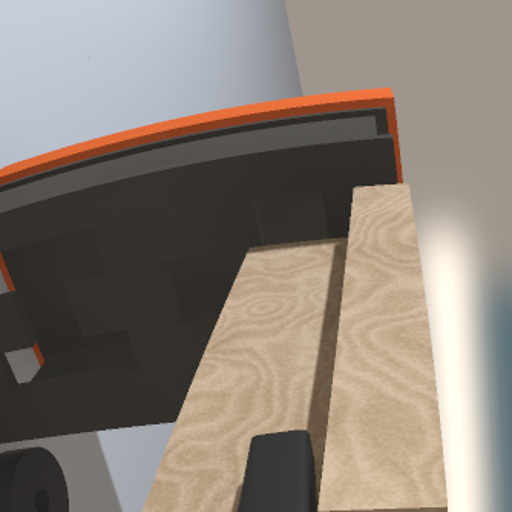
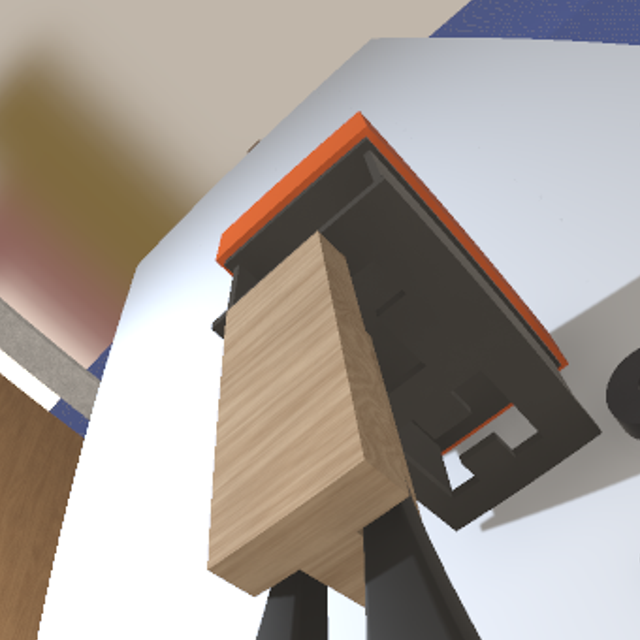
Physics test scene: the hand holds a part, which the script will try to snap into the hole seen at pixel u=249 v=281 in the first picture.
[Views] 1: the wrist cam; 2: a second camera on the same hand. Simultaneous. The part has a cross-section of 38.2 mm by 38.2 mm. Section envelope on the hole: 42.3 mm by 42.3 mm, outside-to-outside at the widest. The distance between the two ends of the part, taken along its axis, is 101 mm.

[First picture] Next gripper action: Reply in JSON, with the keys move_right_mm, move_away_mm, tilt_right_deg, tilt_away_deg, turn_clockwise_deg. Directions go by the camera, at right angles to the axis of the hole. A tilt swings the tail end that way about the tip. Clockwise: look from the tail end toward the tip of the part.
{"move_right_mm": -18.9, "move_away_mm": 11.3, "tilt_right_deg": 0, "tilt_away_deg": -2, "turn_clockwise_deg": 0}
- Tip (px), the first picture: [333, 265]
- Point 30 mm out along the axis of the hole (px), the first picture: [227, 338]
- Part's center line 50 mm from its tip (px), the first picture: [317, 381]
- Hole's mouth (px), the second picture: [365, 343]
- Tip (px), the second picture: [314, 312]
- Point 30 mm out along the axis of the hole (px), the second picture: [376, 397]
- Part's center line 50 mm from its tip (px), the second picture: [328, 407]
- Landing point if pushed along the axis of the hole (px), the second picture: [313, 306]
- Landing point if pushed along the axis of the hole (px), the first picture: [334, 260]
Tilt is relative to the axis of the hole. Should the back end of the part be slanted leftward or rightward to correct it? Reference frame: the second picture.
It should be slanted leftward.
